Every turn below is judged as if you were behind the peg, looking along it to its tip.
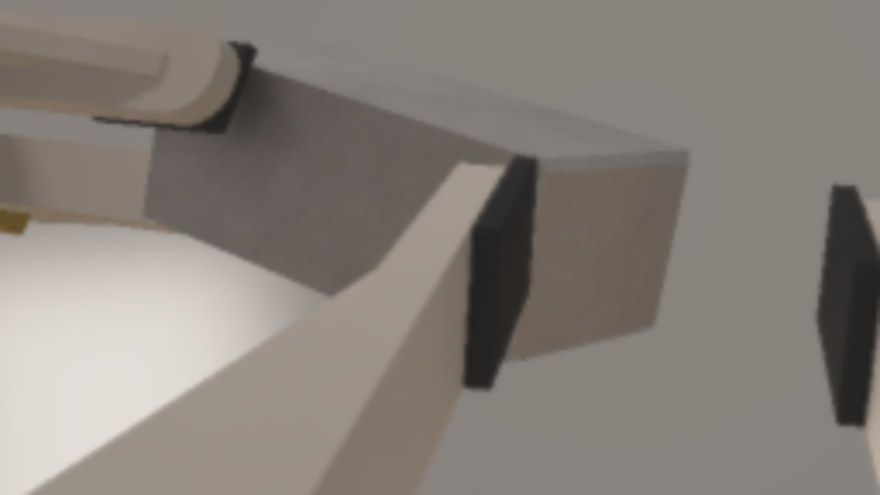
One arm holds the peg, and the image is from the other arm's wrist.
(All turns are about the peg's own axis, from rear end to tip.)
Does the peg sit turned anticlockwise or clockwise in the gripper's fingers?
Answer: clockwise
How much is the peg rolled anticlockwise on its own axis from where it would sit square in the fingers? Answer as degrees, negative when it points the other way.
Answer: -28
